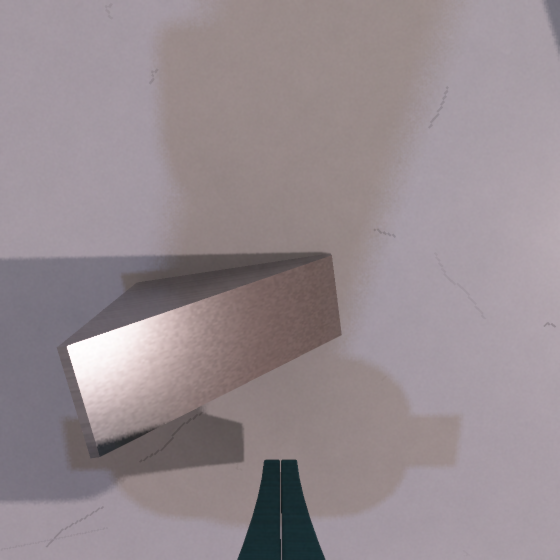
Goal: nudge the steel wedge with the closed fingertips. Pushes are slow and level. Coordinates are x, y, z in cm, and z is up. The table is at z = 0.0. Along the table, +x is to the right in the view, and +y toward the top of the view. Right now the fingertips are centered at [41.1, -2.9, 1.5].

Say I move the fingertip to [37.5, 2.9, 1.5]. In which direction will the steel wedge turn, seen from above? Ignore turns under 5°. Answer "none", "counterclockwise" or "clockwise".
clockwise

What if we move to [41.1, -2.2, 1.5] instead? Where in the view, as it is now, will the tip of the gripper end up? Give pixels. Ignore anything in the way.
[280, 458]

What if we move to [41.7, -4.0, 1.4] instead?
[297, 505]
